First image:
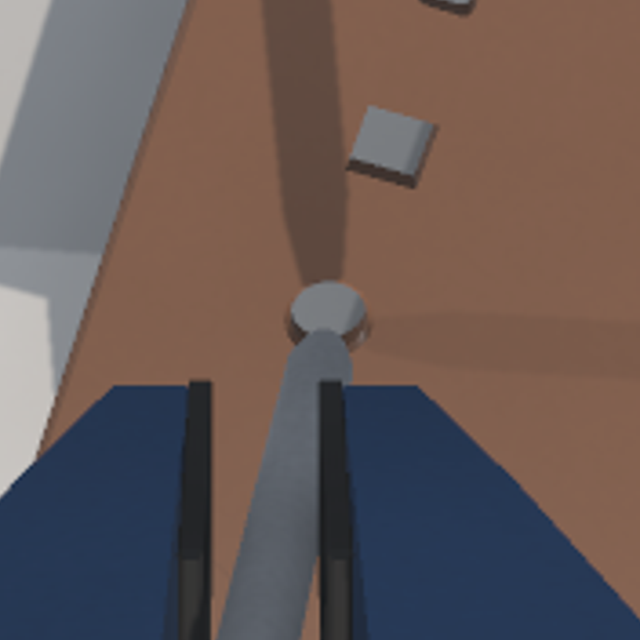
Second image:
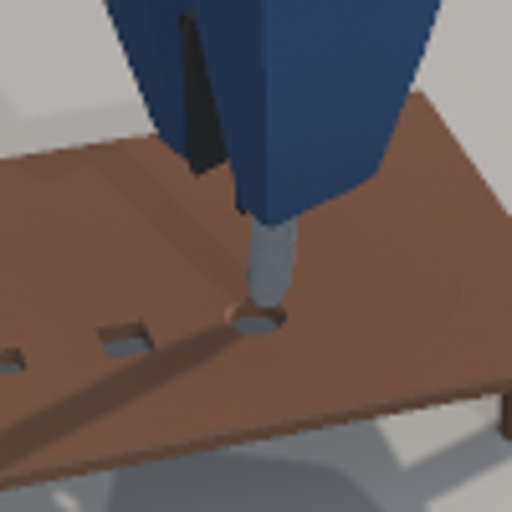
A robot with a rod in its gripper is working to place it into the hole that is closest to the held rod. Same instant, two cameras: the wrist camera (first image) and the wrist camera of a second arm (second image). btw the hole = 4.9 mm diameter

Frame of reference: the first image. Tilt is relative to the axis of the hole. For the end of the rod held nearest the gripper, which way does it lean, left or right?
left
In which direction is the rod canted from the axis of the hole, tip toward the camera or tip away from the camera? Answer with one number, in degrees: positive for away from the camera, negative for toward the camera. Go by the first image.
3
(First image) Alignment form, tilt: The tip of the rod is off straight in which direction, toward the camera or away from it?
The tip is off straight by 3° away from the camera.
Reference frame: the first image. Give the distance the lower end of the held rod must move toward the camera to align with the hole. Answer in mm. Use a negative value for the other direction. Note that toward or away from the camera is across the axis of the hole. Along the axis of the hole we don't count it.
0.9
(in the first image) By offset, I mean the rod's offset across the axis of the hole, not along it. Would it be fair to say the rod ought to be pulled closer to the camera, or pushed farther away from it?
pulled
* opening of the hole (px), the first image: (328, 319)
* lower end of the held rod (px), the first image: (324, 348)
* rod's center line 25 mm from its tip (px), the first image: (270, 584)
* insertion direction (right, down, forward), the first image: [0.00, -0.31, 0.95]
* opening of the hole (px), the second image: (256, 316)
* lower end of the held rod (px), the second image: (266, 297)
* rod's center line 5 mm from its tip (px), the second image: (270, 259)
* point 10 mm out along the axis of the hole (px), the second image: (259, 228)
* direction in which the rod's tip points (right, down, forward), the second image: [-0.06, 0.80, 0.59]
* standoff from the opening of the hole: 1.9 mm
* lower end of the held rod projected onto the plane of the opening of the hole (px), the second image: (266, 314)
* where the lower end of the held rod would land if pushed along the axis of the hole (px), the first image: (323, 331)
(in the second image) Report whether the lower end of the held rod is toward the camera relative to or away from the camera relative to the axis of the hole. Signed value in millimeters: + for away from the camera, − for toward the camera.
0.3
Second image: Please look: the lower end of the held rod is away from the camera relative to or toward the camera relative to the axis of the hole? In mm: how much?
away, 0.3 mm
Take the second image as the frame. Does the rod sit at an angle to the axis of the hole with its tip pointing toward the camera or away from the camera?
away
